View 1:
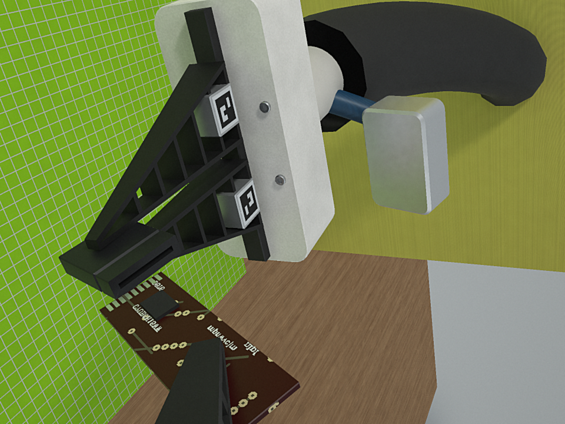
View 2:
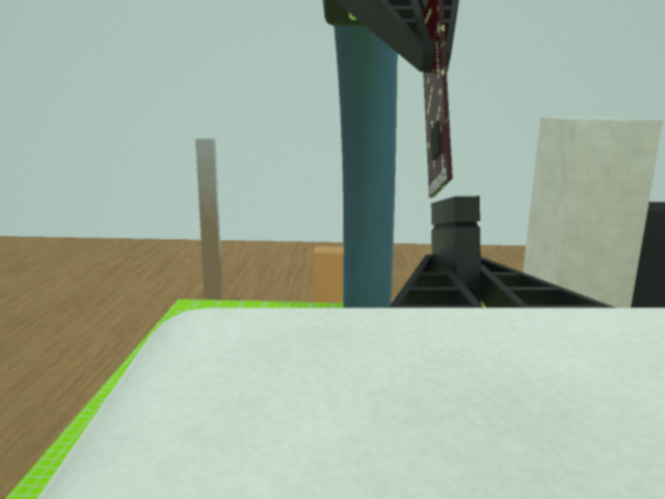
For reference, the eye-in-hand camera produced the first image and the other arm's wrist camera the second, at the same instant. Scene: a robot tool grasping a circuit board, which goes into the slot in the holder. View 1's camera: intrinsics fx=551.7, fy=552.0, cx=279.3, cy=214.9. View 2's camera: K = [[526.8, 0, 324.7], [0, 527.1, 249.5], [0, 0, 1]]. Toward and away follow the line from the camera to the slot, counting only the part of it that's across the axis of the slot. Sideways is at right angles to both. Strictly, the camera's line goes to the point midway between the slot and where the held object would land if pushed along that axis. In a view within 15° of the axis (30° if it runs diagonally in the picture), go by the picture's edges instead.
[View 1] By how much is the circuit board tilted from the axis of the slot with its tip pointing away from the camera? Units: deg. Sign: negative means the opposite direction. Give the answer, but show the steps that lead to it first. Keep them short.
If it were straight, the circuit board would be seen about 39° from end-on
It's seen about 33° from end-on
Its tail end leans 39 - 33 = 6° toward the camera, so its tip points away from the camera
So: 6
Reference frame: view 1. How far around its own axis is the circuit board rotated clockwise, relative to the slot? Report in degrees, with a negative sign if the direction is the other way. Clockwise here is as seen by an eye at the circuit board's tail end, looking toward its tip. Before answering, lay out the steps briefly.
Across its tip, its midline runs from x=100, y=311 to x=161, y=273
Matched to the slot, that would run from x=99, y=310 to x=161, y=273
So it's rolled about 1° counterclockwise
So: -1
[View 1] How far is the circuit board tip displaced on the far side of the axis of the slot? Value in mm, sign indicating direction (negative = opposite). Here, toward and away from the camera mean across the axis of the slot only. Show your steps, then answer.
View 1: tip at x=131, y=291, slot at x=147, y=266
View 2: tip at x=440, y=189, slot at x=453, y=199
Let g be the gap along the axis, d the offset away from view 1's camera, and s the offset downward in view 1
s ≈ 8.6 mm
In view 1 it looks -0.9 mm out along the axis: 0.63 g + 0.78 d - 0.03 s = -0.9
In view 2 it looks 3.4 mm out along the axis: 1.0 g + 0.06 d - 0.05 s = 3.4
Solving: g = 4.1 mm, d = -4.1 mm
So: -4.1
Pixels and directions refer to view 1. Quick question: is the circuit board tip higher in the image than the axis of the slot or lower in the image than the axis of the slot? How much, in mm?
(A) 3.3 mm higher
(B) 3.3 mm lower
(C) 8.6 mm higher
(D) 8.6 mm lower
D
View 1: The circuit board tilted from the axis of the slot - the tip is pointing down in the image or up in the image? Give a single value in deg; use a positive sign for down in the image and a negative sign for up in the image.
-9
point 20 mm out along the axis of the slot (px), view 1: x=188, y=284
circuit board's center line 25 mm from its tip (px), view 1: x=170, y=328
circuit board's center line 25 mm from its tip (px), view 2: x=436, y=114
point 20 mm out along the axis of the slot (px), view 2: x=452, y=132
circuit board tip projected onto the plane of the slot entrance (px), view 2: x=440, y=202
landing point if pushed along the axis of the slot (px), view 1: x=123, y=288
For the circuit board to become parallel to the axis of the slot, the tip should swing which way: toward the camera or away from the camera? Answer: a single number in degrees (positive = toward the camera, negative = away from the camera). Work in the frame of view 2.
-11
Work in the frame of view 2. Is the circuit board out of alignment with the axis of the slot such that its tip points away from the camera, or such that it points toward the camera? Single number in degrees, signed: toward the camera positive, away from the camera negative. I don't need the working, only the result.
11
